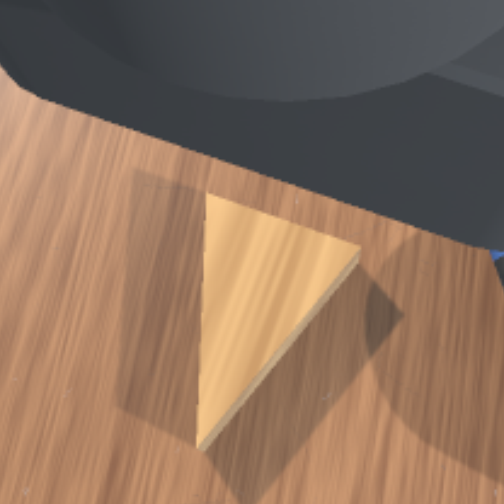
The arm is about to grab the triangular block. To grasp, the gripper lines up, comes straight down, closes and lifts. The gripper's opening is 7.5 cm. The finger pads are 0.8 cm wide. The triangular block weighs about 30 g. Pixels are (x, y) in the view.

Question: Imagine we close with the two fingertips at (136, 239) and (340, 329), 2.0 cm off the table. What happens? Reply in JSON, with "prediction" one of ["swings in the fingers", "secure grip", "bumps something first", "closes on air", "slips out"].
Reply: {"prediction": "secure grip"}
